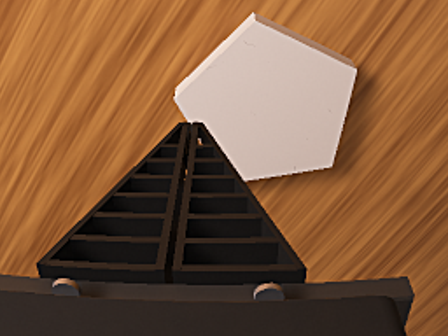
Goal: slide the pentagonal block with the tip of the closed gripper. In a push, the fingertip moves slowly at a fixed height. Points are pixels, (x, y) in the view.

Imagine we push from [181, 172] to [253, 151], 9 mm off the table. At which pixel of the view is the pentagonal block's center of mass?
[268, 105]

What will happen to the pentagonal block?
It slides, and turns counterclockwise by about 20° (seen from above).
